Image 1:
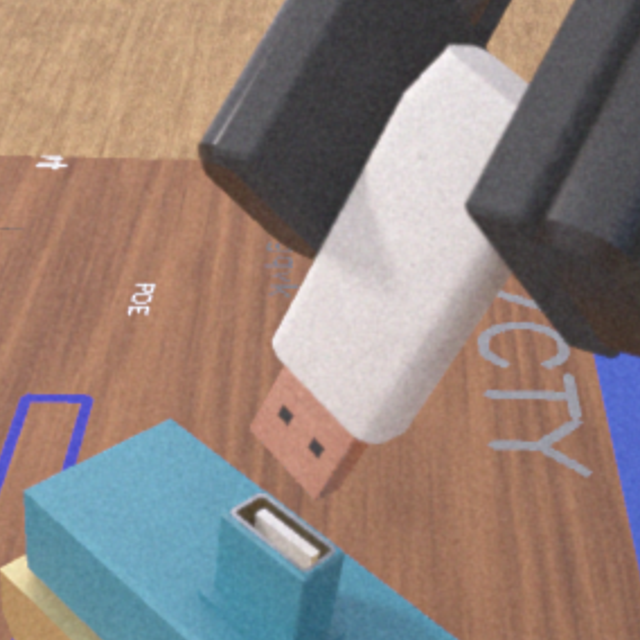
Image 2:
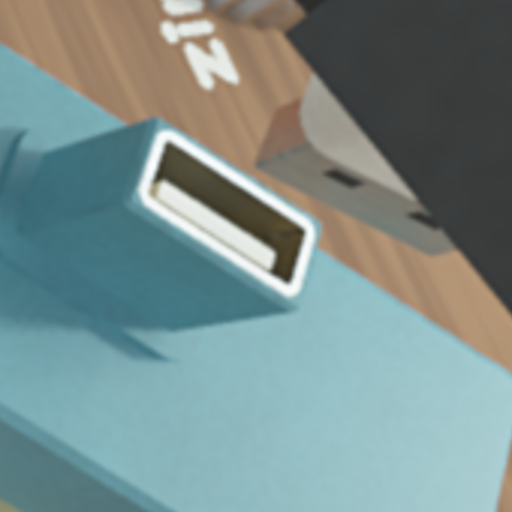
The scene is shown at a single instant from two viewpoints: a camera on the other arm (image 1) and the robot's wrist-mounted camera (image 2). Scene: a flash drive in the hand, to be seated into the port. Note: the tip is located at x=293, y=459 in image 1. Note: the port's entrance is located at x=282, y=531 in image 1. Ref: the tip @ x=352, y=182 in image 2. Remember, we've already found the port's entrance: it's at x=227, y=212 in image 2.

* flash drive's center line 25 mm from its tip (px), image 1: x=390, y=299
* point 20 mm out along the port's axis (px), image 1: x=302, y=402
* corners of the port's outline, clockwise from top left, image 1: x=233, y=512, x=262, y=495, x=332, y=550, x=305, y=569
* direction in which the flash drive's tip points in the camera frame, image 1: [-0.44, 0.72, 0.55]
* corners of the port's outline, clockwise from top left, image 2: x=165, y=136, x=308, y=228, x=290, y=289, x=145, y=195
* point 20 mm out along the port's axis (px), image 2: x=458, y=156
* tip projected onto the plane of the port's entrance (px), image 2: x=227, y=212
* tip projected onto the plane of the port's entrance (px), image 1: x=282, y=531

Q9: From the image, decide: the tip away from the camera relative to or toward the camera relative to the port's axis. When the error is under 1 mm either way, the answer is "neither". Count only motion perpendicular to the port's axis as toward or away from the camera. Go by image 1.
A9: neither

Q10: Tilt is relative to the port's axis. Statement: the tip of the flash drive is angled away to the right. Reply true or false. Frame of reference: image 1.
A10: false

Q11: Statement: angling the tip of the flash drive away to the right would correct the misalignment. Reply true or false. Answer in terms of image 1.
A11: true

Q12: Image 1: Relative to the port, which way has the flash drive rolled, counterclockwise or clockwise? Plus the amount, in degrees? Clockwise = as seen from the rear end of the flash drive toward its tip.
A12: 0 degrees

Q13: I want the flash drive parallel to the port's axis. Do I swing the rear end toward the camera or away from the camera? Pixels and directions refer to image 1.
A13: away

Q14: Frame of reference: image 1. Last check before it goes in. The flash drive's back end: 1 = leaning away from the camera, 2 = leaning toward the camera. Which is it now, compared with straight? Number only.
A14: 2
